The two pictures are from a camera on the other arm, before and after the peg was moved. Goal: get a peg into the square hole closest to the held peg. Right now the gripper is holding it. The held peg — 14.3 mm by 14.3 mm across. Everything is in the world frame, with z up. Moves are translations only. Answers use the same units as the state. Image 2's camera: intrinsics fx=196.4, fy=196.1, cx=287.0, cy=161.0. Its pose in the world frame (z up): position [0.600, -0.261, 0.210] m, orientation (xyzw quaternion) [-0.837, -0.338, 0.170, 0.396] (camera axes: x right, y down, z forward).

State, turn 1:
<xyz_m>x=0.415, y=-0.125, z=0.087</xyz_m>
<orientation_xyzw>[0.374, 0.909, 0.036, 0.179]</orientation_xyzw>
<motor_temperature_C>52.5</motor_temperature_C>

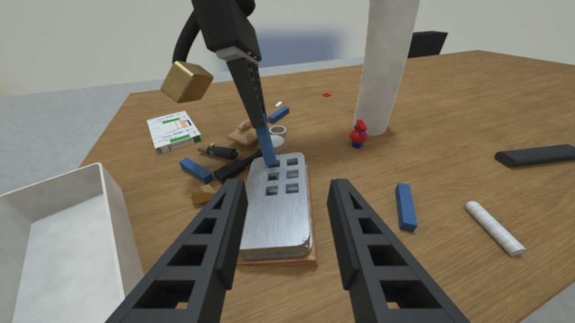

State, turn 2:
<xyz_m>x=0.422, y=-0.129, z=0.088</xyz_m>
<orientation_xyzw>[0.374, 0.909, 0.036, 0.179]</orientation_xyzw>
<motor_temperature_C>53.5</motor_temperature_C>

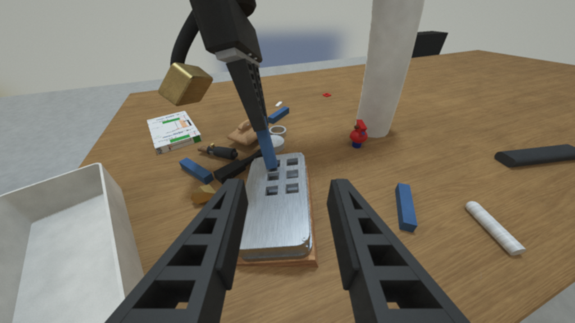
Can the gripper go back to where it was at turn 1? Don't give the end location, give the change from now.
x=-0.007, y=0.004, z=-0.001

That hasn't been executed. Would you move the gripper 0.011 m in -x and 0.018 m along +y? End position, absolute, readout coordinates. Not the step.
x=0.411, y=-0.111, z=0.088
